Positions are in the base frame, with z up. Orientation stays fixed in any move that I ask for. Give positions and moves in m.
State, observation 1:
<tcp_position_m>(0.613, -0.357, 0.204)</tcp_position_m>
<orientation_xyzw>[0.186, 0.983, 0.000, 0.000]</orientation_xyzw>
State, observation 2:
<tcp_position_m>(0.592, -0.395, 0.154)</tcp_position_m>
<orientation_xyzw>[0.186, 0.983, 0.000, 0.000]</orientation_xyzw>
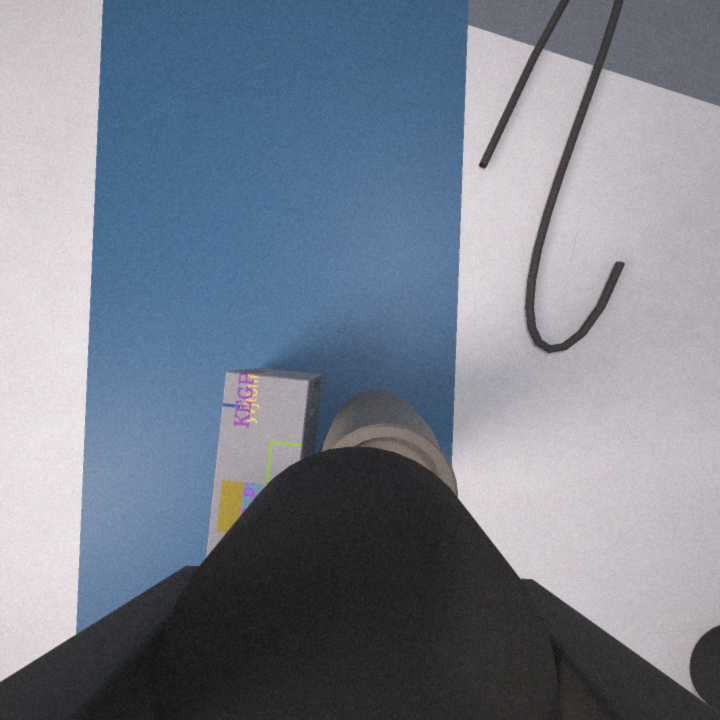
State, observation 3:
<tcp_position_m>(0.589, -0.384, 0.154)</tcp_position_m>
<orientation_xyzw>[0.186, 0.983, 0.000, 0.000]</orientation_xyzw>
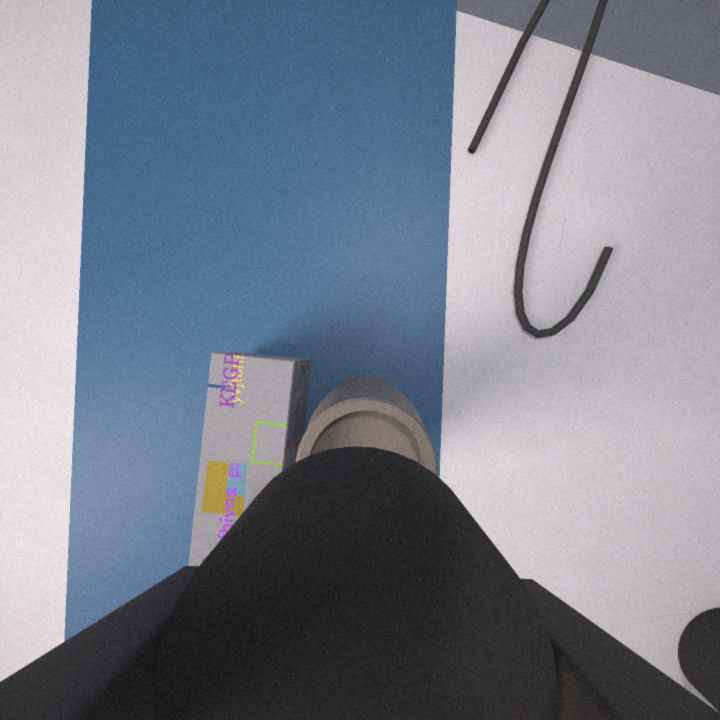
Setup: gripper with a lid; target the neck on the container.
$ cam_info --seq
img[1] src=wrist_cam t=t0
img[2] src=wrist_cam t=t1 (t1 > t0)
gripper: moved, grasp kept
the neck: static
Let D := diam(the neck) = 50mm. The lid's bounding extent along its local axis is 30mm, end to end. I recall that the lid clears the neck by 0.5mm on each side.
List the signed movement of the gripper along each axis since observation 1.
(-0.024, -0.027, -0.050)
